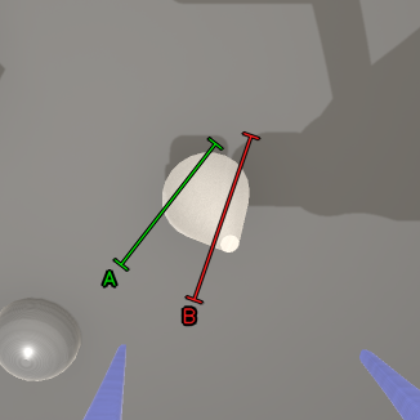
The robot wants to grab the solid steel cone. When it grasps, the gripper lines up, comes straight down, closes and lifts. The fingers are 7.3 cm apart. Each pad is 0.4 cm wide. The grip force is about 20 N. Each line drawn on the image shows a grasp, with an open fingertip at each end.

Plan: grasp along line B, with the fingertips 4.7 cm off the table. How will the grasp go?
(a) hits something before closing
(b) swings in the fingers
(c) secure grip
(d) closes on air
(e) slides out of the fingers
c
